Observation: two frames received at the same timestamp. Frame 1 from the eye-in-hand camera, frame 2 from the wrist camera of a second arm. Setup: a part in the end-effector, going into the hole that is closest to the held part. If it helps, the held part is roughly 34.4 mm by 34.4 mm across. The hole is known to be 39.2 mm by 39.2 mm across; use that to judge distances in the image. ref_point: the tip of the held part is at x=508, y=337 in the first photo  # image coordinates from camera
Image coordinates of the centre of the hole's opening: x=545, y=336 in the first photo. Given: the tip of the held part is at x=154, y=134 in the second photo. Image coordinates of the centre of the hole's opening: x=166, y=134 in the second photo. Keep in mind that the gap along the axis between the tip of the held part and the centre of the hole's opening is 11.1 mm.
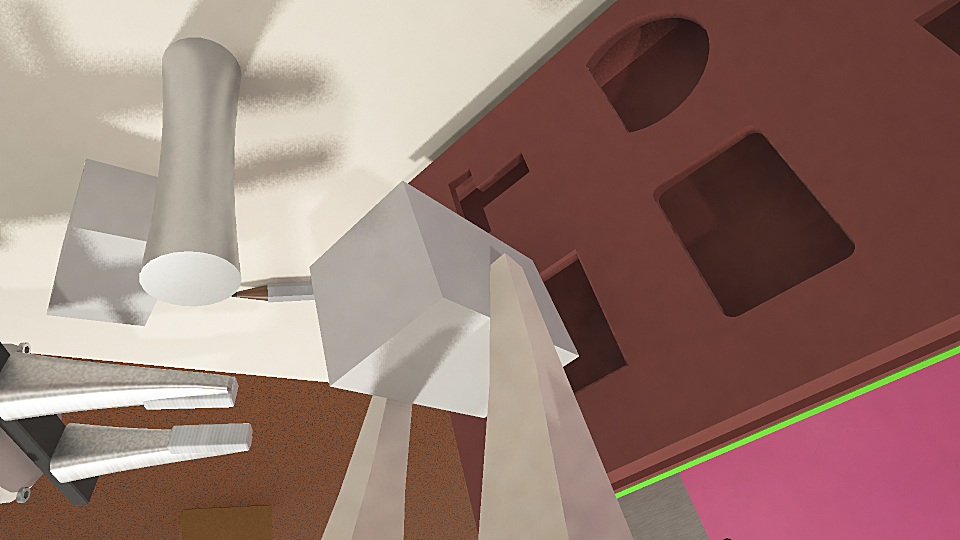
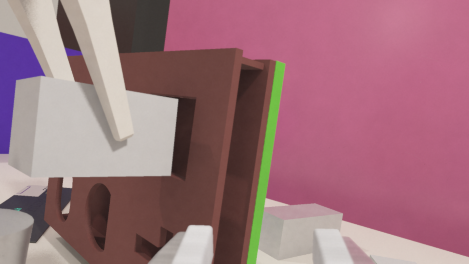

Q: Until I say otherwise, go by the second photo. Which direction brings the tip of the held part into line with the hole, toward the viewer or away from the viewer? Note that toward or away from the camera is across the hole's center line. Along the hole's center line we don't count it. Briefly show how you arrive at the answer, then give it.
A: The second photo: leading end at x=154, y=134, hole at x=166, y=134
The first photo: leading end at x=508, y=337, hole at x=545, y=336
Let g be the gap along the axis, d the offset away from the second photo's camera, and s the offset downward in the second photo
s ≈ 0.8 mm
In the second photo it looks 5.8 mm out along the axis: 0.82 g + 0.57 d = 5.8
In the first photo it looks 9.8 mm out along the axis: 0.58 g - 0.48 d + 0.66 s = 9.8
Solving: g = 11.1 mm, d = -5.9 mm
Final answer: away
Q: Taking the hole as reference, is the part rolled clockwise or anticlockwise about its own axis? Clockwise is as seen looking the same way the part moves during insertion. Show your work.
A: Across its leading end, its midline runs from x=150, y=170 to x=157, y=99
Matched to the hole, that would run from x=149, y=169 to x=159, y=99
So it's rolled about 4° anticlockwise
Final answer: anticlockwise
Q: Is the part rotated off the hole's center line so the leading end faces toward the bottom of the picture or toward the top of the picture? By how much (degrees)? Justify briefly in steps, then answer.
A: Leading end at x=154, y=134
50 mm back along its center line: x=39, y=125
If it were straight, that would be at x=40, y=127
The difference has a component of 1.5 px toward the top of the picture
At about 2.62 px/mm, that's 1.5 / 2.62 = 0.6 mm
Its back end leans asin(0.6 / 50) = 1° that way, so its leading end points toward the bottom of the picture
Final answer: 1 deg down
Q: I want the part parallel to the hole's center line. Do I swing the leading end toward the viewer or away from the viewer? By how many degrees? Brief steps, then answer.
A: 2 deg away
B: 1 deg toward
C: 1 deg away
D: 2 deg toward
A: If it were straight, the part would be seen about 57° from end-on
It's seen about 59° from end-on
Its back end leans 59 - 57 = 2° away from the viewer, so its leading end points toward the viewer
Final answer: A
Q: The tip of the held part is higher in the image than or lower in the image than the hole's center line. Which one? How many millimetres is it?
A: 0.8 mm lower
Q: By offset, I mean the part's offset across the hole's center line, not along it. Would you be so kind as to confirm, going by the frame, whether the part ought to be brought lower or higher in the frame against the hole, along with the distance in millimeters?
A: Higher, 0.8 mm
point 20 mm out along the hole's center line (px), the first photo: x=506, y=320
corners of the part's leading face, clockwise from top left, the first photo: x=451, y=321, x=532, y=260, x=579, y=356, x=484, y=418
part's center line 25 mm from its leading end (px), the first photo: x=455, y=315
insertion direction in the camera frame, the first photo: [0.63, 0.31, 0.71]
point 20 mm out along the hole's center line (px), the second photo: x=131, y=131
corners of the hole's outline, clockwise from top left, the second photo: x=151, y=94, x=195, y=98, x=184, y=179, x=142, y=163
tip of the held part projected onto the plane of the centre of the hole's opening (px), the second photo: x=173, y=136
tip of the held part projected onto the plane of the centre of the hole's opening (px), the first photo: x=529, y=345
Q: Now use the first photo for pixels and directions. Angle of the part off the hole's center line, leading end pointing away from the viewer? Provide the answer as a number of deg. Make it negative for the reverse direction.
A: 1
